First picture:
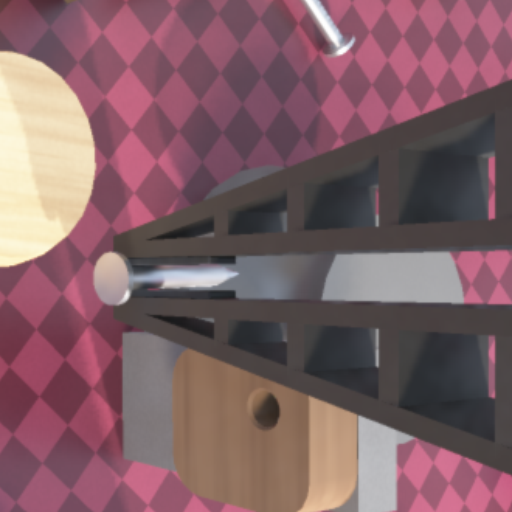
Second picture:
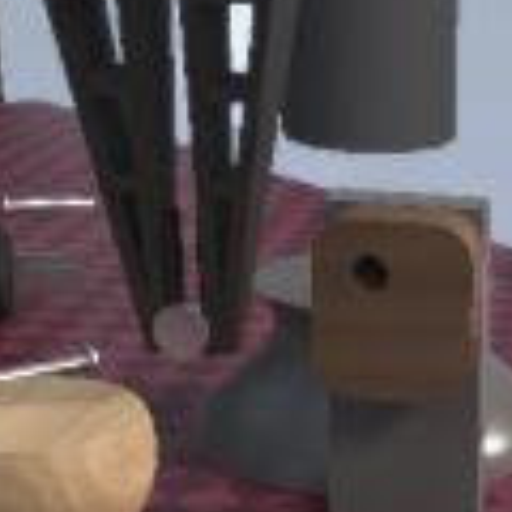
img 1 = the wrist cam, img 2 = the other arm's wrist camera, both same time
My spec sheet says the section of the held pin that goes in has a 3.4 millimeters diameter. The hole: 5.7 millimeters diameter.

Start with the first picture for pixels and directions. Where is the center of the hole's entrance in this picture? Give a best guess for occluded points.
[263, 409]

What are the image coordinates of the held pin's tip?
[236, 273]

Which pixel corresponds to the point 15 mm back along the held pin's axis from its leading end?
[167, 276]

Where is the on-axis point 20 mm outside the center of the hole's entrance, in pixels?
[167, 420]

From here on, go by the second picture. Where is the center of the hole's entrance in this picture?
[368, 275]

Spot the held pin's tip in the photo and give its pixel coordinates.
[229, 288]

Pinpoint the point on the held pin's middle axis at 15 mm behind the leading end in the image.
[202, 312]

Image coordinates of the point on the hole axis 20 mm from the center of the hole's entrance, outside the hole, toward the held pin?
[341, 310]

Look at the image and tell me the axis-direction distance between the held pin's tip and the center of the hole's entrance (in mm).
2.6

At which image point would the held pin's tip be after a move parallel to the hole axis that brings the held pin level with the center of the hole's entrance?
[233, 284]

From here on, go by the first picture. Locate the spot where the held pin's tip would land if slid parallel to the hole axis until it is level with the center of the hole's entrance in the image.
[248, 273]

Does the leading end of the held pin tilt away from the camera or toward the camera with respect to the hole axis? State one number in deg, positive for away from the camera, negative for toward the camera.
2

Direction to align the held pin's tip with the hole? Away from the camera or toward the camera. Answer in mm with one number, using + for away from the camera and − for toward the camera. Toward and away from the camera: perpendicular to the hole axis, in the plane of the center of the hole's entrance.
-0.7

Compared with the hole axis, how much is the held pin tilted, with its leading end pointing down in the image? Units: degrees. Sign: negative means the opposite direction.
-1
